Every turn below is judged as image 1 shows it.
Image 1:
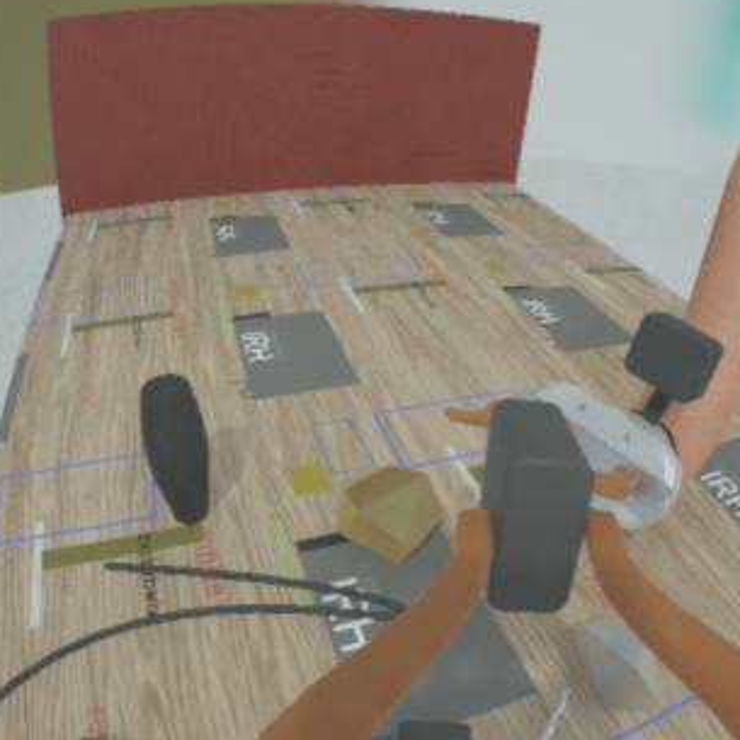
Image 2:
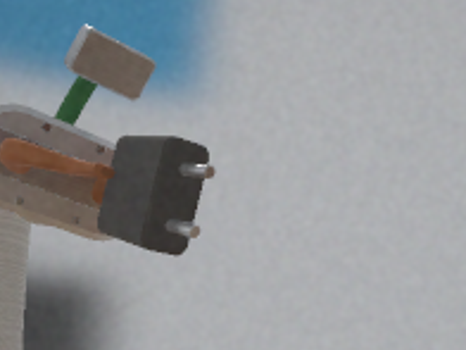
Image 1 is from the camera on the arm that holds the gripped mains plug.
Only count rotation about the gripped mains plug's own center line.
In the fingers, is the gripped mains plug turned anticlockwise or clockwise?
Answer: clockwise
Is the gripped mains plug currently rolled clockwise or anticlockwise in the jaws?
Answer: clockwise
